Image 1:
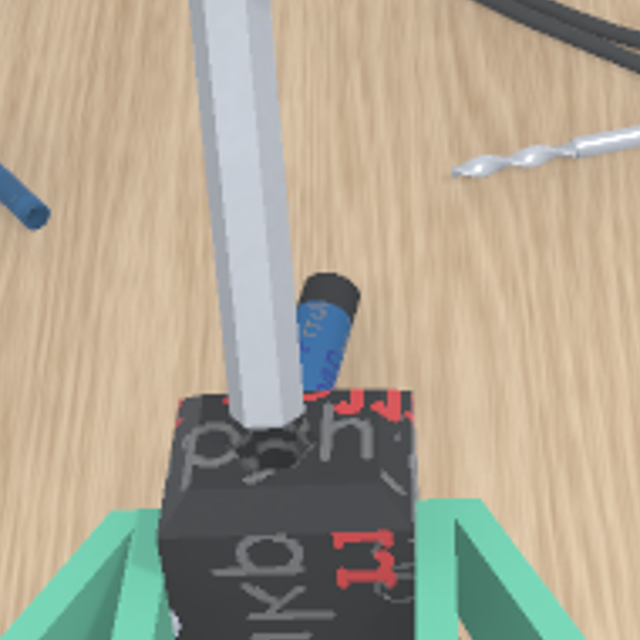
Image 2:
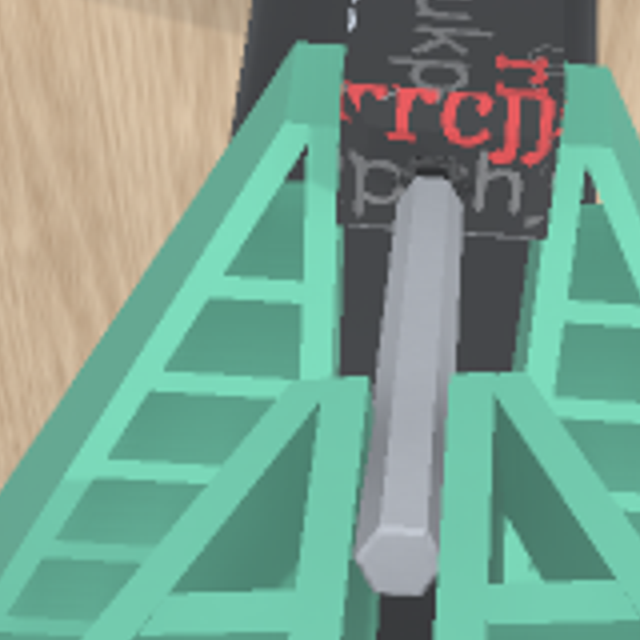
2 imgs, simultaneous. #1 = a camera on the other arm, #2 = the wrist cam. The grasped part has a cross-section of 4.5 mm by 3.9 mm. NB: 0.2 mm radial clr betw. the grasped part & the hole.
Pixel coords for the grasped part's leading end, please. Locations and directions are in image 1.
[267, 417]
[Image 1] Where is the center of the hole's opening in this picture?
[271, 441]
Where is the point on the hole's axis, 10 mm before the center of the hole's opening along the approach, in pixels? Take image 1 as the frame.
[254, 310]
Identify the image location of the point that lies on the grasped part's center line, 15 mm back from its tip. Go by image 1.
[245, 177]
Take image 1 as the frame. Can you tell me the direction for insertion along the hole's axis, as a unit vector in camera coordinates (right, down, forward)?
[0.04, 0.78, 0.62]
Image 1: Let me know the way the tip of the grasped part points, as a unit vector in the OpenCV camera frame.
[0.05, 0.93, 0.36]
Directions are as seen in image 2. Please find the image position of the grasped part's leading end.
[430, 202]
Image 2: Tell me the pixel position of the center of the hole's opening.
[432, 185]
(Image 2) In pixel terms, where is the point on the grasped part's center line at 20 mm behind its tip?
[419, 334]
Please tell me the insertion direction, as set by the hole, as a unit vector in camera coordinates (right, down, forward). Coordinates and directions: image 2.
[-0.01, -0.65, 0.76]
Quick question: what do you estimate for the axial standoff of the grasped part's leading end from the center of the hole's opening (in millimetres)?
1.9
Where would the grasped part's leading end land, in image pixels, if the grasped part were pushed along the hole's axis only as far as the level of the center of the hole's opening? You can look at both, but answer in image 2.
[431, 184]
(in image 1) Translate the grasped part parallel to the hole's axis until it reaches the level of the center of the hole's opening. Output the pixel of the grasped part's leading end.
[270, 441]
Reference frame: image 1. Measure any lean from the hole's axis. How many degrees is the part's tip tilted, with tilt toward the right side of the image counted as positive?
-2°
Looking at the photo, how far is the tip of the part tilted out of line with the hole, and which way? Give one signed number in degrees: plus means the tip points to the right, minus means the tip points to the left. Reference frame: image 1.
-2°
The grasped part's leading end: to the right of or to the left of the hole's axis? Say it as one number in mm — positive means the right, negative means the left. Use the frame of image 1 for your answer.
0.0
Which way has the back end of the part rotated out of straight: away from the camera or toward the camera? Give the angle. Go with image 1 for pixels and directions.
Away from the camera, 17°
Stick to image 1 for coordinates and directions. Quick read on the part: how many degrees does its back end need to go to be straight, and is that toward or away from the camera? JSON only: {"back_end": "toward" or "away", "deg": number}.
{"back_end": "toward", "deg": 17}
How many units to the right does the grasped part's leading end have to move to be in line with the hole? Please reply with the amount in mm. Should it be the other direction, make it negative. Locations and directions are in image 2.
0.0
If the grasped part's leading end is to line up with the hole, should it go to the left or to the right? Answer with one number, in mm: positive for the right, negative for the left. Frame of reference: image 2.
0.0
